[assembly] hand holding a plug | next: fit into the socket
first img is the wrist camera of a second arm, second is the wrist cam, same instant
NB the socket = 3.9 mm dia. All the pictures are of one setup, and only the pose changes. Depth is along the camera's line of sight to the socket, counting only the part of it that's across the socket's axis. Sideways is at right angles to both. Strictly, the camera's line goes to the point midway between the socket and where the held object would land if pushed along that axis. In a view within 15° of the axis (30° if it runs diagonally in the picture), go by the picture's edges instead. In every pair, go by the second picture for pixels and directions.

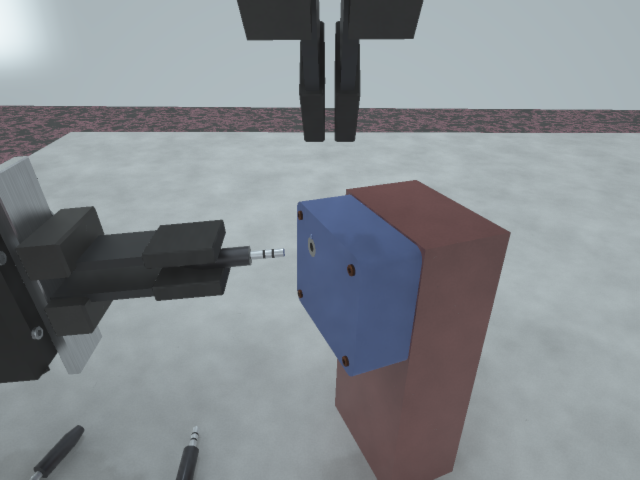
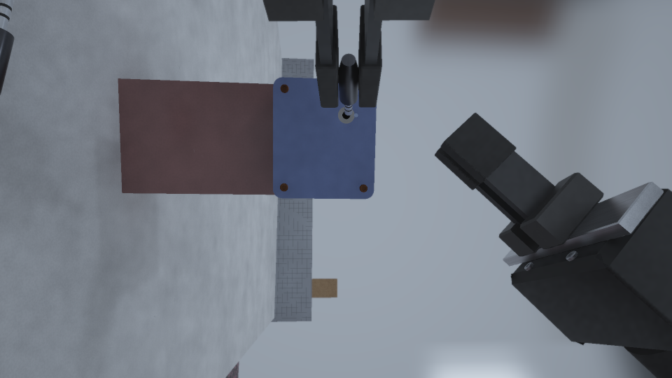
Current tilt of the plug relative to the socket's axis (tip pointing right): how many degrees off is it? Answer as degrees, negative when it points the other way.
6
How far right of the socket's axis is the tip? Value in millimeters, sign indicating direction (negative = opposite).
-0.1
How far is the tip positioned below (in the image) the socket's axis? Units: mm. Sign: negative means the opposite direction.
0.1
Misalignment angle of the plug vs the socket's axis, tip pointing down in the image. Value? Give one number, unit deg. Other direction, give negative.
21
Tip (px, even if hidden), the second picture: (348, 112)

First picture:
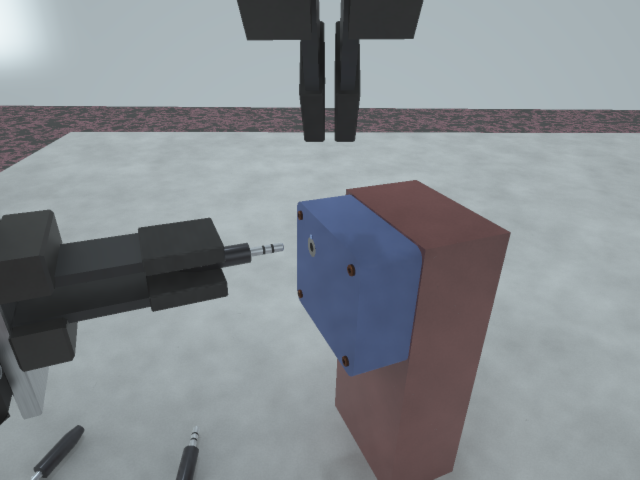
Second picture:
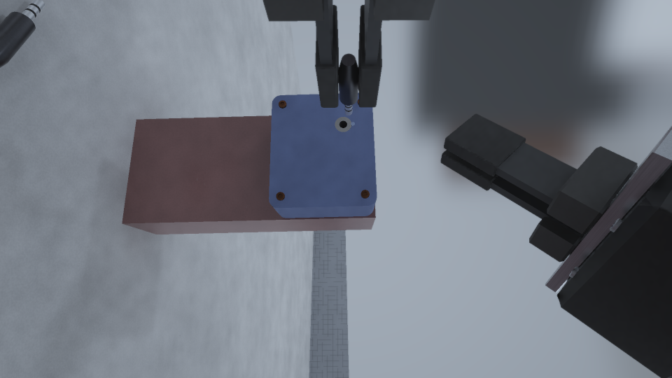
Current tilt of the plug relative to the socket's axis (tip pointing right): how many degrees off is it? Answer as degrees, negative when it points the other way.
0
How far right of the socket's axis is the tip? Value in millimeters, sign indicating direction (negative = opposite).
2.6
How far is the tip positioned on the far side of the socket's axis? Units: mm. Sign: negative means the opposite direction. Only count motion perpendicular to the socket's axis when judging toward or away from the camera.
0.0
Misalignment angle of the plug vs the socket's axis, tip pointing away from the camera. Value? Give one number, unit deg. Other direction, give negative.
0
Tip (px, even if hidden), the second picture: (348, 112)

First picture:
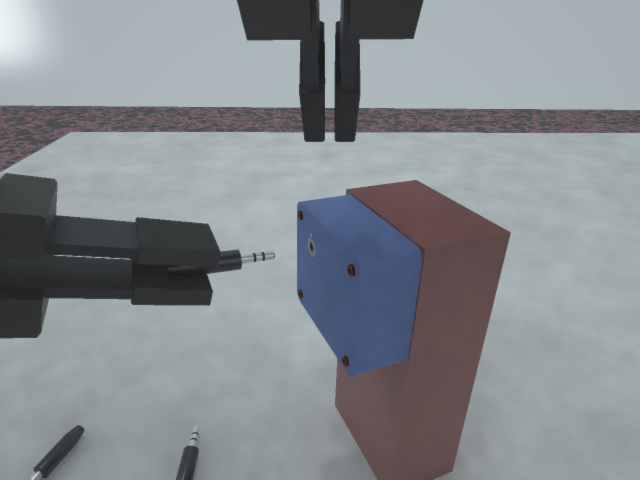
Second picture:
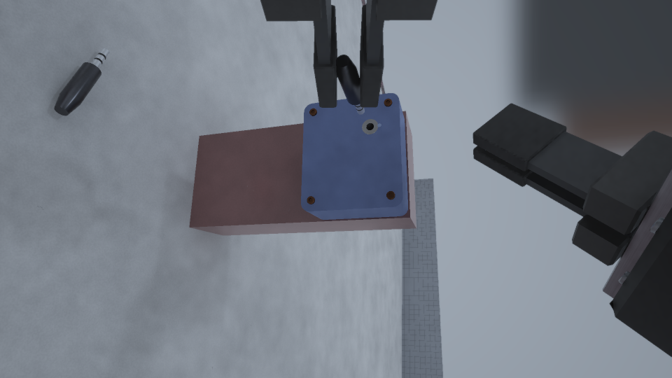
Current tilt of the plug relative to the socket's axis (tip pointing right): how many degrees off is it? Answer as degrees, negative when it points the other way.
-3
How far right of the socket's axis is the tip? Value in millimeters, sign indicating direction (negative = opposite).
-0.6
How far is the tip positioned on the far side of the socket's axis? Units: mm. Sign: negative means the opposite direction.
1.0
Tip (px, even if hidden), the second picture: (361, 111)

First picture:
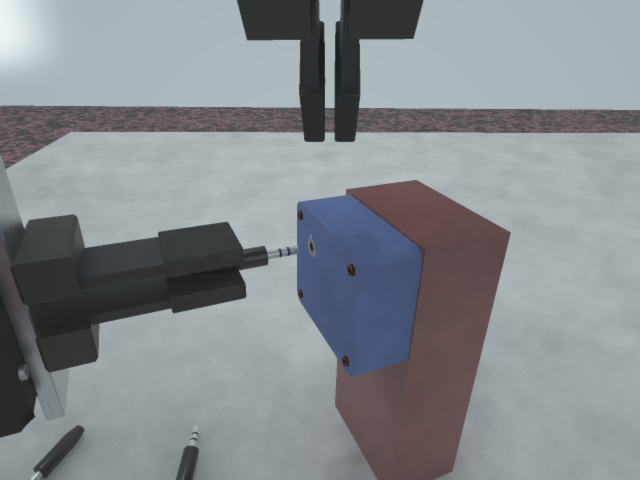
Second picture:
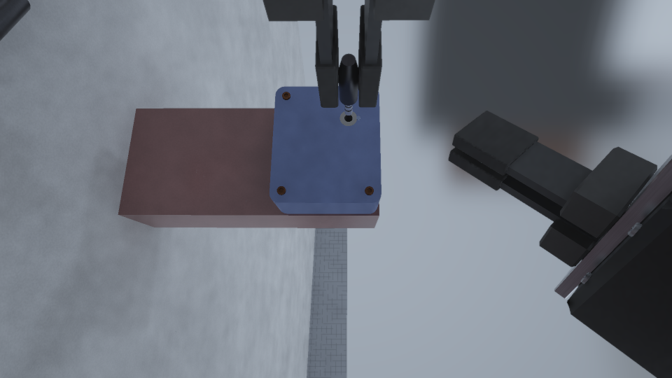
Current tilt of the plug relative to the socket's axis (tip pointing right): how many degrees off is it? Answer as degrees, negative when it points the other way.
0
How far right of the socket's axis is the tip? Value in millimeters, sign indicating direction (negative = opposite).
0.0
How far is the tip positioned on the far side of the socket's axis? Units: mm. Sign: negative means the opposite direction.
0.0
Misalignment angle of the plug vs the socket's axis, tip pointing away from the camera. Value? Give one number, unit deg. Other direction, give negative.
0
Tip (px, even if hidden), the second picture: (348, 112)

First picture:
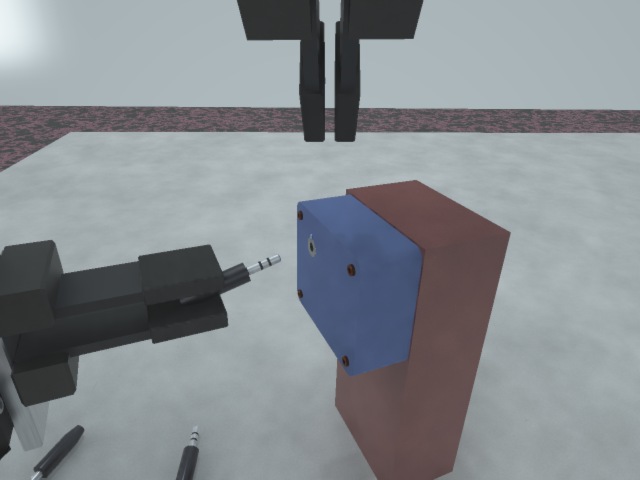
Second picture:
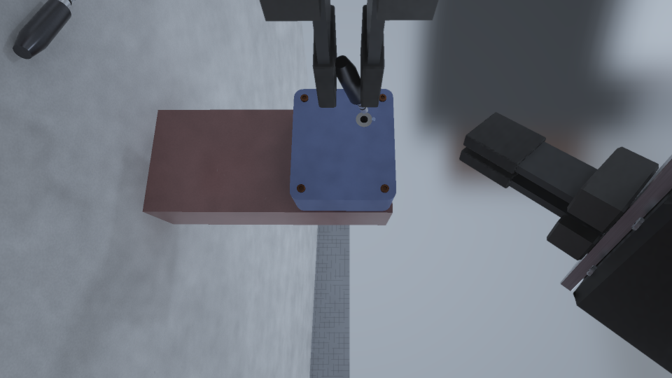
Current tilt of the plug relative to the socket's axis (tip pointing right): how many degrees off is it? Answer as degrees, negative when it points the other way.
14
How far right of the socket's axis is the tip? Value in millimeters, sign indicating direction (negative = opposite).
-0.1
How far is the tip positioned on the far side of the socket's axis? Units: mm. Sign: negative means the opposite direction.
-2.8
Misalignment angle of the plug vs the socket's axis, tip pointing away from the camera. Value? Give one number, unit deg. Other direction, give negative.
3
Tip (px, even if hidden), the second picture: (364, 110)

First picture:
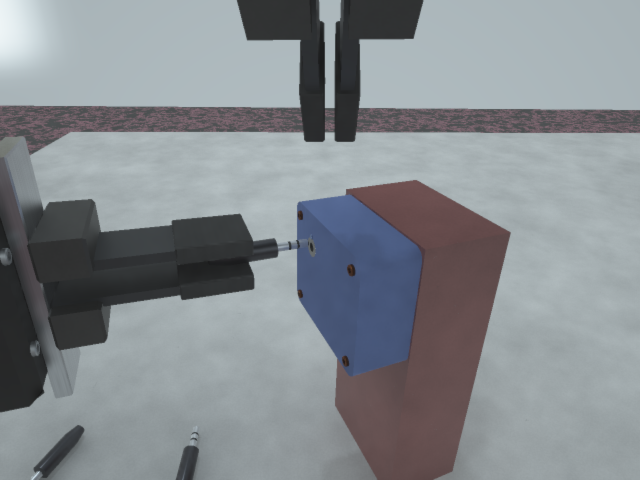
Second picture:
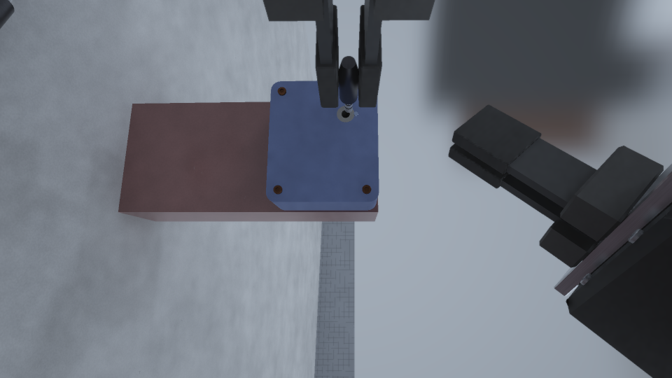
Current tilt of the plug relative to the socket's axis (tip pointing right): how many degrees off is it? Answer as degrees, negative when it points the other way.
-1
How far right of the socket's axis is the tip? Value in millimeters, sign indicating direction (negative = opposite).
1.5
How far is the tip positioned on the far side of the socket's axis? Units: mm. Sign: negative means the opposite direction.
1.6
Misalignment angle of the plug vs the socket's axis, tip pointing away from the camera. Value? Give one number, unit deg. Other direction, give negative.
0
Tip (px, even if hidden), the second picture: (348, 109)
